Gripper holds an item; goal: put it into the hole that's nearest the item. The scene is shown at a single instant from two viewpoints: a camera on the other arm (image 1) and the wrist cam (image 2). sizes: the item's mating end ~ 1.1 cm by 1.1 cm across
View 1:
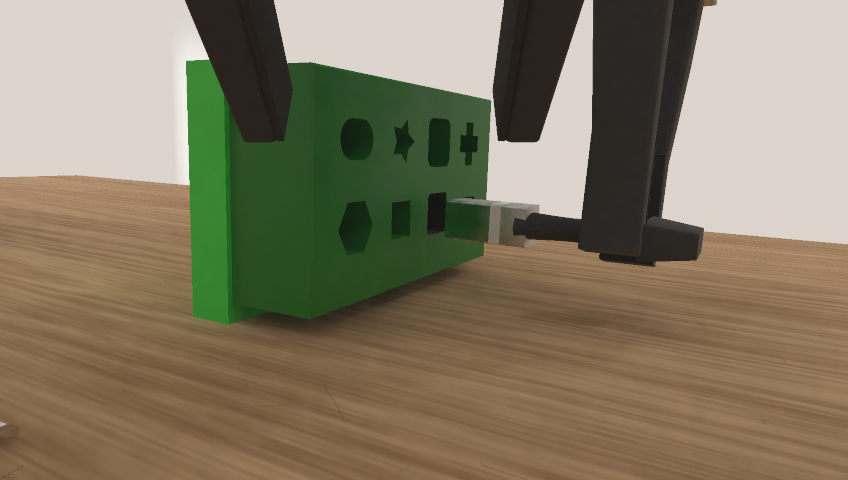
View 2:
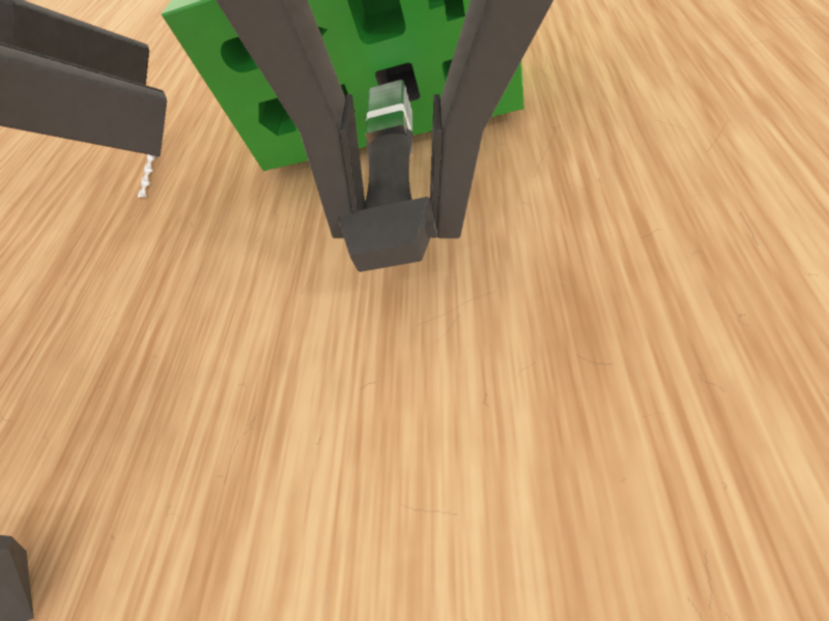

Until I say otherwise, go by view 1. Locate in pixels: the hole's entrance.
(437, 213)
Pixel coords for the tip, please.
(453, 217)
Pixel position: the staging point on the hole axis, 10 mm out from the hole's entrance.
(467, 216)
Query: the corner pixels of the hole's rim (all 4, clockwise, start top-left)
(428, 194), (446, 191), (445, 231), (426, 235)
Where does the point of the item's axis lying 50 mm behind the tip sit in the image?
(632, 236)
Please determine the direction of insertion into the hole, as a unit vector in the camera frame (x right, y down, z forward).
[-0.87, -0.10, 0.47]
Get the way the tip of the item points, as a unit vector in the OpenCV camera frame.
[-0.88, -0.11, 0.47]
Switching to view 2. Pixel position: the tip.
(390, 100)
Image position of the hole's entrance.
(398, 85)
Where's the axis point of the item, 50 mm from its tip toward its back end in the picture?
(387, 210)
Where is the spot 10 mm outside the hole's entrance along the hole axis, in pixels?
(397, 102)
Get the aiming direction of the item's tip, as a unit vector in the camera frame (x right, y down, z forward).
[-0.01, -0.82, 0.57]
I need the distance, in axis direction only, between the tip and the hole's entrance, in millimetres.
6.5 mm
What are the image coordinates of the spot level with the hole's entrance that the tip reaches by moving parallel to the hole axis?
(391, 89)
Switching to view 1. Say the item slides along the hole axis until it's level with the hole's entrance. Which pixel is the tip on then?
(433, 215)
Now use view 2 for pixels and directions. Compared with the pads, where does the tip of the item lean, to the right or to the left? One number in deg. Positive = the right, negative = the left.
-1
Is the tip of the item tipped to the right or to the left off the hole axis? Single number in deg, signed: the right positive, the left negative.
0
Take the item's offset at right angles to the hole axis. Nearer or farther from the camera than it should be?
farther
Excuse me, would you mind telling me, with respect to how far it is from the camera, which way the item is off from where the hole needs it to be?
Too far from the camera
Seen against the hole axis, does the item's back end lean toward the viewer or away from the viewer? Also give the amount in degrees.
away, 1 degree
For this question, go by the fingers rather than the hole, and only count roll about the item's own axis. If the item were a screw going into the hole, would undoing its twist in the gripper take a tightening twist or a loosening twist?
It would take a tightening twist of 14 degrees.
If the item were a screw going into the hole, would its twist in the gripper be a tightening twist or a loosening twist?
It would be a loosening twist of 14 degrees.
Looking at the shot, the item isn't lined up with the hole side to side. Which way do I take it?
Right
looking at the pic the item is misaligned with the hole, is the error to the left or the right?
to the left
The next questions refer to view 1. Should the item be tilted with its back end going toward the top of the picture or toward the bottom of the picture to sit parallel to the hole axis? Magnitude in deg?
up, 1 degree
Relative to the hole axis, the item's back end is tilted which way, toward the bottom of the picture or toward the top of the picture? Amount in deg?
down, 1 degree
